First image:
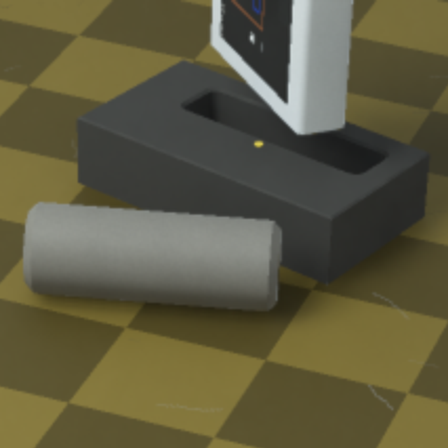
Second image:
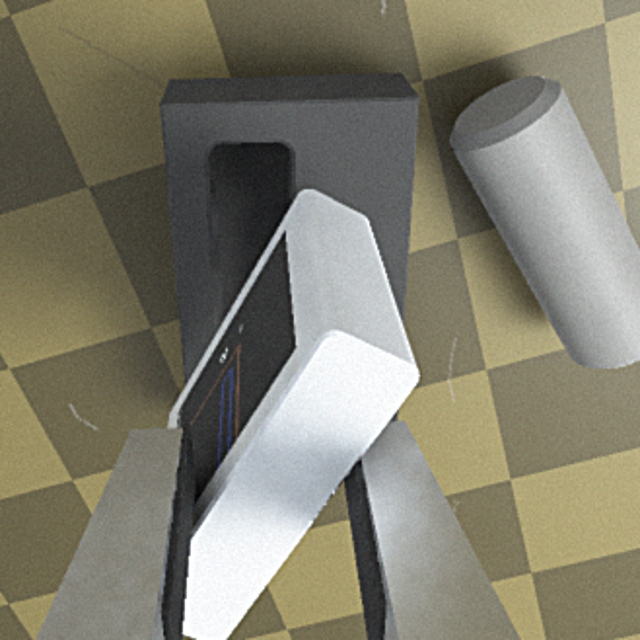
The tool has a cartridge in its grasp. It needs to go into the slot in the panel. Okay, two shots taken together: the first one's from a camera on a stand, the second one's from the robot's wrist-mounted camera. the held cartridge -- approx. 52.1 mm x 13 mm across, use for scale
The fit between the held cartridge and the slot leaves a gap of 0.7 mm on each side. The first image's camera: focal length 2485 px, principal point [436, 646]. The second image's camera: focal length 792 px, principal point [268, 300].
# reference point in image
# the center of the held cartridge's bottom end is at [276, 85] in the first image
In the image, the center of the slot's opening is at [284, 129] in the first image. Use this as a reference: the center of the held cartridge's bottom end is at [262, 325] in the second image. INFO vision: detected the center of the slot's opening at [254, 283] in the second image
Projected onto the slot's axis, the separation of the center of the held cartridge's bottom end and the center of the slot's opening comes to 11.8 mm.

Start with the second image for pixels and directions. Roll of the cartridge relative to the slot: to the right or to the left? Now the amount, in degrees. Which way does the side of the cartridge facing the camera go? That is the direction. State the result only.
Right, 30°

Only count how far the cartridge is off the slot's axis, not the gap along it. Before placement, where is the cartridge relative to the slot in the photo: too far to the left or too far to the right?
It's too far to the right.

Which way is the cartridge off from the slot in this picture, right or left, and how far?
Right, 1 mm

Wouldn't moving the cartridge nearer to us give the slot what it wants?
Yes

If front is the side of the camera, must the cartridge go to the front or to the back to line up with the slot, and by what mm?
To the front, 2 mm.

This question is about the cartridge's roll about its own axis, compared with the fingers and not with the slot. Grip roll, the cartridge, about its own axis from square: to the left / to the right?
Right
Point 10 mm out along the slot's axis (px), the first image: [286, 92]
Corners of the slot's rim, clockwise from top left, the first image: [180, 106], [214, 86], [389, 153], [357, 174]
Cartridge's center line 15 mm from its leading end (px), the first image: [279, 28]
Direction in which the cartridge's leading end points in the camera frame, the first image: [-0.09, 0.78, 0.62]
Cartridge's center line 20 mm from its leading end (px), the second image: [264, 391]
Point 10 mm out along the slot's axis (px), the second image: [254, 309]
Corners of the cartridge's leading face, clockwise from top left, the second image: [304, 187], [368, 220], [227, 441], [169, 417]
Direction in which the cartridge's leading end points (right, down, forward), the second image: [-0.02, -0.48, 0.88]
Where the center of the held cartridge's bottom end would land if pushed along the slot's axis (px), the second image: [261, 293]
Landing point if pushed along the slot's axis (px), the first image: [274, 128]
